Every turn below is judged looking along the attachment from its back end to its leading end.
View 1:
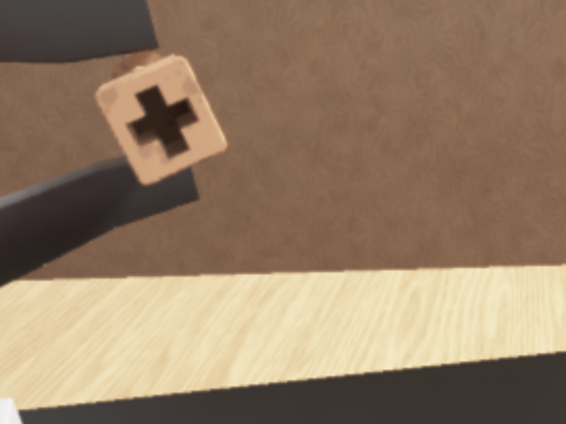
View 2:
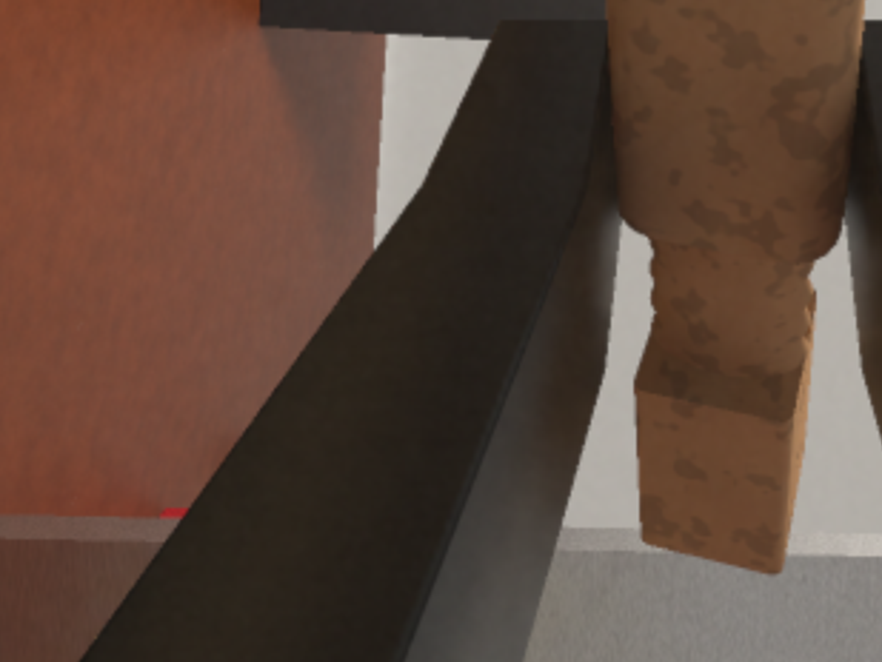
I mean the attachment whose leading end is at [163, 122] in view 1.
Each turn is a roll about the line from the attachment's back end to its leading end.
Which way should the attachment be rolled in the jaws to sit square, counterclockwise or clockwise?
counterclockwise
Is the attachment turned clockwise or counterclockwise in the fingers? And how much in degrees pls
clockwise, 13 degrees
